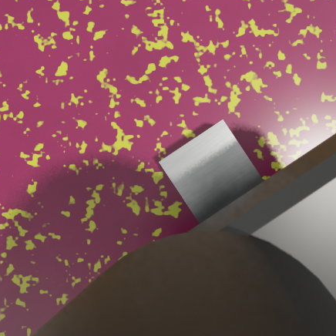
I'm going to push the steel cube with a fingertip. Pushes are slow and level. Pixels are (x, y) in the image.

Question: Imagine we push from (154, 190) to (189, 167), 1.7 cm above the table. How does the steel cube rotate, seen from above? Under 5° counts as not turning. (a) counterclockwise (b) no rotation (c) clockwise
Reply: c
